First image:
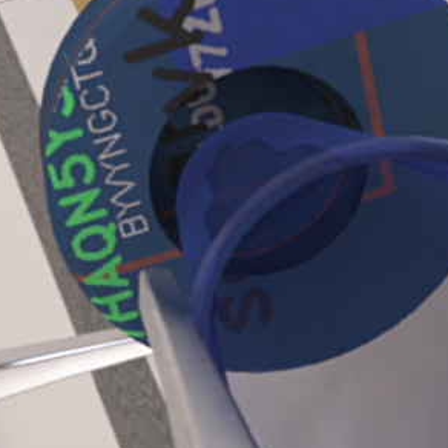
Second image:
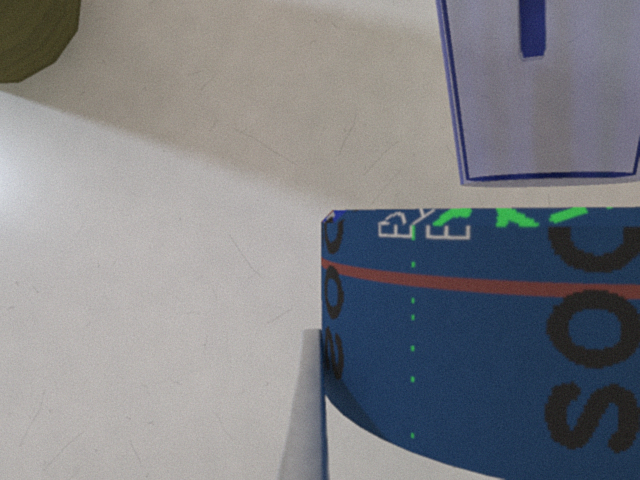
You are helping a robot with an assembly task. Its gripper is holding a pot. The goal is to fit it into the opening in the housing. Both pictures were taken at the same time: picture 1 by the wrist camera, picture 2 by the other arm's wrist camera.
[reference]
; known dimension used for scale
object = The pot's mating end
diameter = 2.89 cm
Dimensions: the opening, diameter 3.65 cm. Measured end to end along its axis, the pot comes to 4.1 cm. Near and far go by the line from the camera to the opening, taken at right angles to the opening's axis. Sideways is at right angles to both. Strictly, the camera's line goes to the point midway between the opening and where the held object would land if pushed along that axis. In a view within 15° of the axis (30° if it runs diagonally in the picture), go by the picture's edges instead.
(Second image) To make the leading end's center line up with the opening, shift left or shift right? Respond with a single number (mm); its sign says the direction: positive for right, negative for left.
-2.7
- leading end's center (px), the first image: (265, 200)
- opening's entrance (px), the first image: (258, 175)
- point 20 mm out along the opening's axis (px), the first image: (303, 220)
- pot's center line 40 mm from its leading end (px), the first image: (383, 328)
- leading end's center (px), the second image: (545, 183)
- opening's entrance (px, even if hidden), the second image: (528, 208)
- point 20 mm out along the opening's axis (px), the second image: (530, 95)
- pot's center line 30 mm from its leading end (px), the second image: (548, 8)
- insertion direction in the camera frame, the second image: [0.01, 1.00, 0.06]
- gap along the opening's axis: 4.5 mm
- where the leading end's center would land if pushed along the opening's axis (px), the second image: (545, 208)
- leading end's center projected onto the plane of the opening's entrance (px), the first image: (257, 190)
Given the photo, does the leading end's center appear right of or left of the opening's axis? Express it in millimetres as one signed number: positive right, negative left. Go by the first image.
0.0
